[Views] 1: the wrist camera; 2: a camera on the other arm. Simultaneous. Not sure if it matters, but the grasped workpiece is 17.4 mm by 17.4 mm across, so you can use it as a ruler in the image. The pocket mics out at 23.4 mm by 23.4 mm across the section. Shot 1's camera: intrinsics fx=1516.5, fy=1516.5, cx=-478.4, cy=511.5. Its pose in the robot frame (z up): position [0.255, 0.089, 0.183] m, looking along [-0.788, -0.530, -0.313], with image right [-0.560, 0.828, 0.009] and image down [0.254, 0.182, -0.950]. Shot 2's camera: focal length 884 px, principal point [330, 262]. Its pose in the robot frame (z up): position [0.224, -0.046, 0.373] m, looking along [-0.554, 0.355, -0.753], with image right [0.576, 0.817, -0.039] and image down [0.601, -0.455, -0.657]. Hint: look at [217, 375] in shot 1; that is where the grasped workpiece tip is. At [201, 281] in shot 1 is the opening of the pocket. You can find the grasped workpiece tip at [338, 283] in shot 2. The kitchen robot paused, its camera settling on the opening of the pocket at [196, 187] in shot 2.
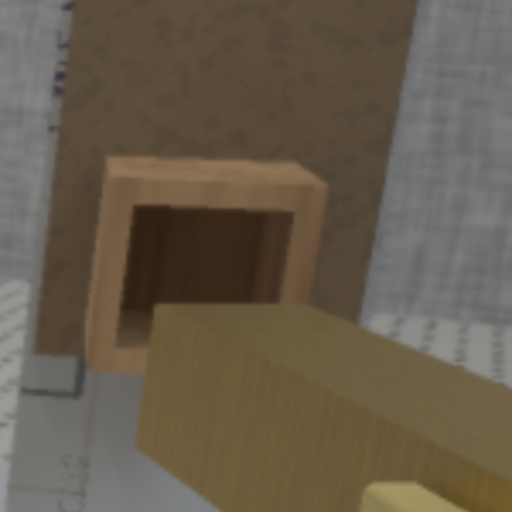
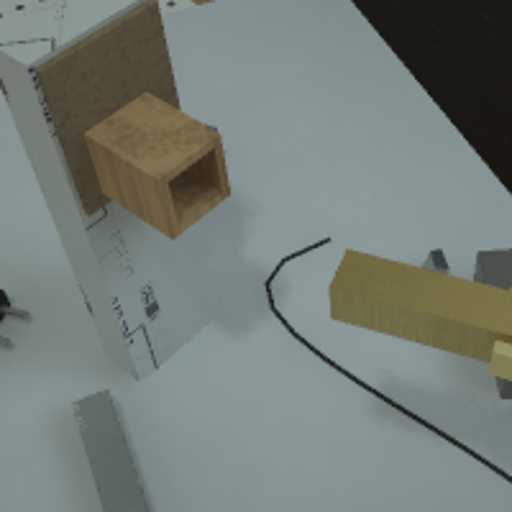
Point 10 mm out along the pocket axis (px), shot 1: [206, 291]
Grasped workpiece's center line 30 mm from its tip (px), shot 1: [351, 451]
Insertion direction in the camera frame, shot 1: [0.33, -0.29, 0.90]
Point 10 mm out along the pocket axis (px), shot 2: [215, 199]
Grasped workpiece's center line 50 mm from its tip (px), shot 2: [483, 322]
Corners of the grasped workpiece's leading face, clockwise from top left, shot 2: [346, 248], [347, 281], [330, 318], [329, 286]
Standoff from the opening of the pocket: 72.0 mm
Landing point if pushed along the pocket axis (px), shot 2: [191, 191]
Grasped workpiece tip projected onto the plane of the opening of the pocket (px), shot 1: [183, 281]
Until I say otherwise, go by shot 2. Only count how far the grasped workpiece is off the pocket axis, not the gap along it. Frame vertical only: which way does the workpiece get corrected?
Toward the top
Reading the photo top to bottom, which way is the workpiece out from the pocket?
Toward the bottom
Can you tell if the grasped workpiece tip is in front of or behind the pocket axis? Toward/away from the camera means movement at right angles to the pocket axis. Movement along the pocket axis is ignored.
In front
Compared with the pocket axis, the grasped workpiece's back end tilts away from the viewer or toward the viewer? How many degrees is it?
Away, 12.2°
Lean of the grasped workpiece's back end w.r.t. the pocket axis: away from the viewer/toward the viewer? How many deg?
Away, 12.2°
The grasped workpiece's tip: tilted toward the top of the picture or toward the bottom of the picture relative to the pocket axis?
Down
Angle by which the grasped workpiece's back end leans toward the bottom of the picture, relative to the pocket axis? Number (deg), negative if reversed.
-16.4
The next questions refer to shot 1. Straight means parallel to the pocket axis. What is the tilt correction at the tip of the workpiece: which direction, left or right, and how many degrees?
Right, 20.3°
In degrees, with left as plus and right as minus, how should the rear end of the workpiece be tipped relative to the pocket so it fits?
+20.3°
